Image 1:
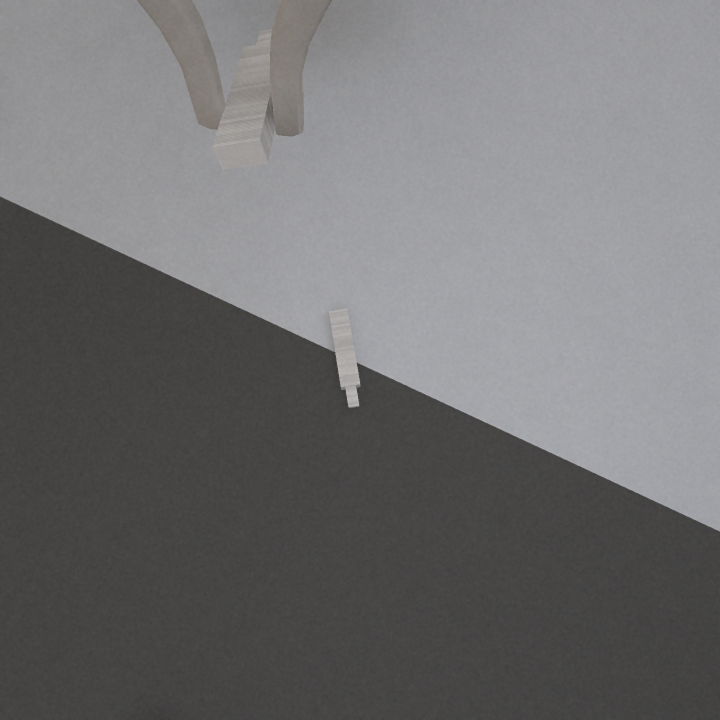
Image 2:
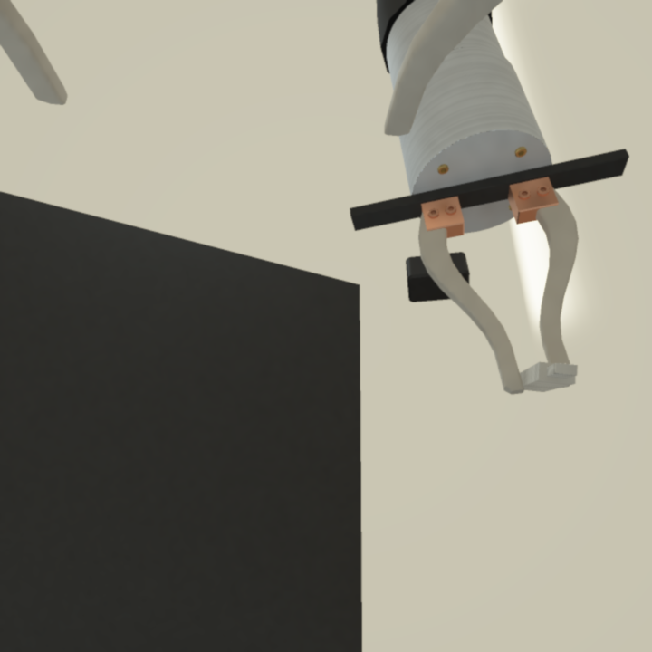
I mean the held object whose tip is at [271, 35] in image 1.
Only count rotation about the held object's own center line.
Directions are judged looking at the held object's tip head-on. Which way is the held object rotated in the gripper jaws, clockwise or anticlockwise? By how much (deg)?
clockwise, 15°

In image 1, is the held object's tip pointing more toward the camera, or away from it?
away

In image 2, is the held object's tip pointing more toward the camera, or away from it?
toward
